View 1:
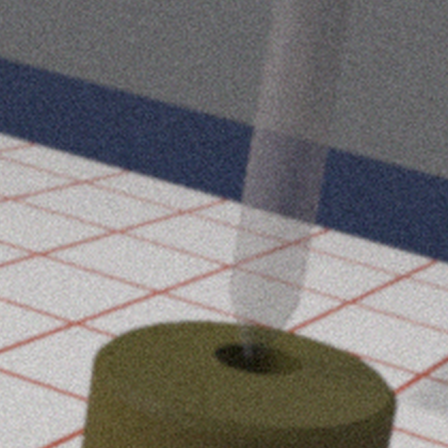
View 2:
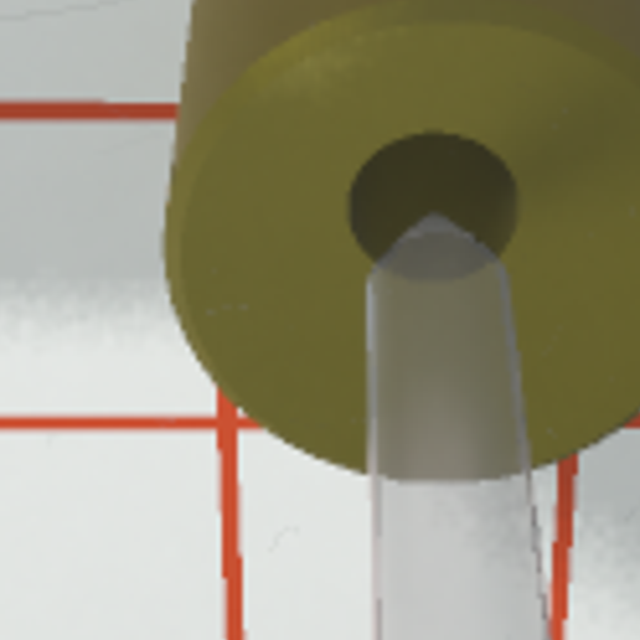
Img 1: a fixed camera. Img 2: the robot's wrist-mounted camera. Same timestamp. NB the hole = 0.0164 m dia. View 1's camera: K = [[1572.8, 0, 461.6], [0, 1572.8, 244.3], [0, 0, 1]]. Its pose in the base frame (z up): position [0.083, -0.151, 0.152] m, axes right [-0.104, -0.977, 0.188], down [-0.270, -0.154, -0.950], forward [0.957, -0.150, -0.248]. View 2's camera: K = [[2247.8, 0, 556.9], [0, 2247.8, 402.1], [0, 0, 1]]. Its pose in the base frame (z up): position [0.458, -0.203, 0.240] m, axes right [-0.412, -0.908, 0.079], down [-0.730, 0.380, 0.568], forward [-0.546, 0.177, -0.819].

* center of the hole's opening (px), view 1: (257, 358)
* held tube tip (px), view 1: (254, 355)
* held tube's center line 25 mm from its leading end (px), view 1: (276, 225)
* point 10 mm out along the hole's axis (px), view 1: (266, 307)
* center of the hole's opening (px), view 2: (434, 209)
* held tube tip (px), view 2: (434, 228)
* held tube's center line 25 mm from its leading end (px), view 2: (444, 375)
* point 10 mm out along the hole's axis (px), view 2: (437, 263)
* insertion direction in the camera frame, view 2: [-0.08, -0.57, 0.82]
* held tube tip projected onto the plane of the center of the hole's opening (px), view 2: (433, 223)
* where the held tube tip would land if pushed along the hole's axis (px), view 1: (253, 361)

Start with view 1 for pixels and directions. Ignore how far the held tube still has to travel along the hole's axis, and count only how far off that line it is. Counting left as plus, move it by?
-1 mm

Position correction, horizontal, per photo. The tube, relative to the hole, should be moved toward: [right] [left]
Right

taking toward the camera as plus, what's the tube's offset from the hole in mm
+1 mm

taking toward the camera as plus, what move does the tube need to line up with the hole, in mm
-1 mm
